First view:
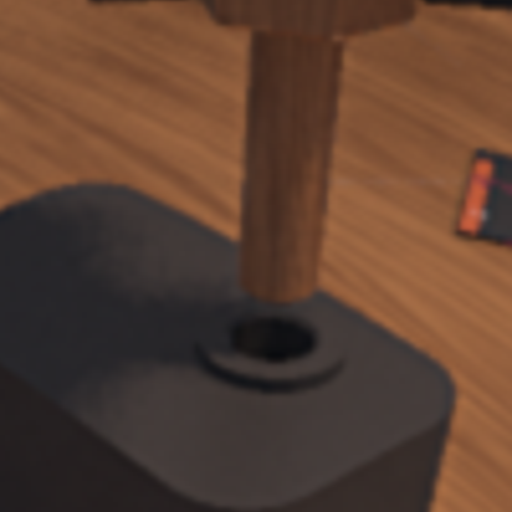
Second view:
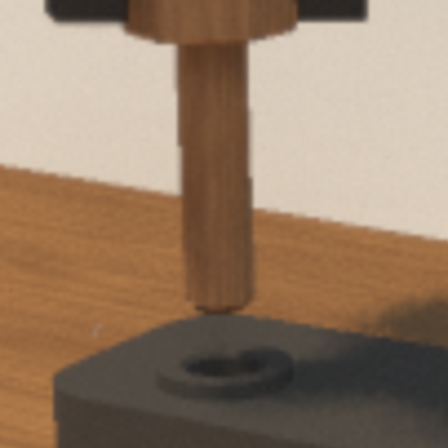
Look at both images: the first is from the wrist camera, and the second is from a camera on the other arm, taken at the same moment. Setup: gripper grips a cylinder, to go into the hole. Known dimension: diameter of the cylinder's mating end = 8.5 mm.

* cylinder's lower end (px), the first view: [277, 289]
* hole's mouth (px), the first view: [272, 335]
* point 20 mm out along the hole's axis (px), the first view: [285, 177]
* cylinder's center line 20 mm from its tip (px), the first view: [290, 124]
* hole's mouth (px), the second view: [224, 363]
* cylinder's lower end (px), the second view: [220, 308]
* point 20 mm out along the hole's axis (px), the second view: [218, 201]
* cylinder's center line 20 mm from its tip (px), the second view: [214, 143]
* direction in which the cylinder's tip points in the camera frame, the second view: [0.02, 0.97, 0.25]
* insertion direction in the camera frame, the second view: [0.02, 0.96, 0.27]
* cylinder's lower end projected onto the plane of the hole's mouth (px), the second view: [222, 361]
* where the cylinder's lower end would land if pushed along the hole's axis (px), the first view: [272, 339]
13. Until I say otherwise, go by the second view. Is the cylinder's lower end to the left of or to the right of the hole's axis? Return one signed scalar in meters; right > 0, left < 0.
-0.0002
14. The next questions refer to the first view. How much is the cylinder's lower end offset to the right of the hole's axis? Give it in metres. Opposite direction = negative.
0.0001
